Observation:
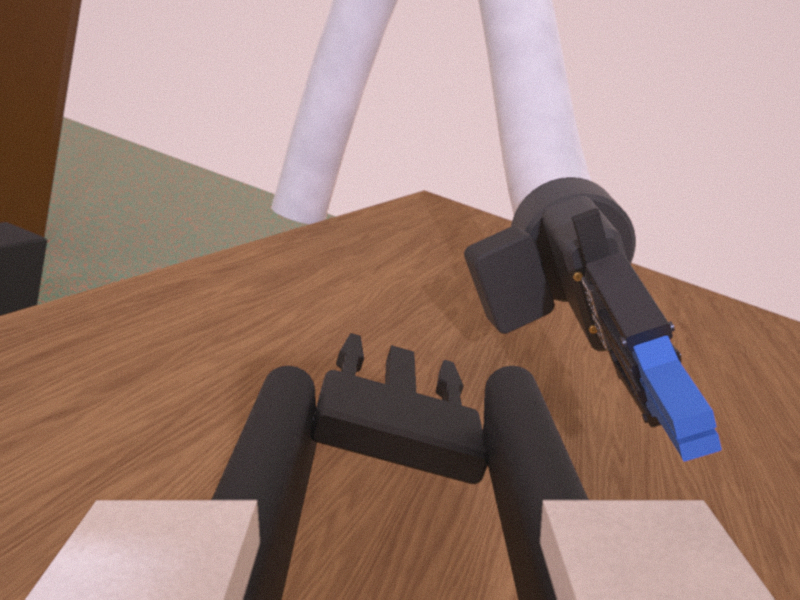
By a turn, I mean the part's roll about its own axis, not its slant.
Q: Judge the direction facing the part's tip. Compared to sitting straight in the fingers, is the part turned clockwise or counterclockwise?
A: Counterclockwise
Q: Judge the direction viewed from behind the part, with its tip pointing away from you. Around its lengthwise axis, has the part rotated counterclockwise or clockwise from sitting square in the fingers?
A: Clockwise
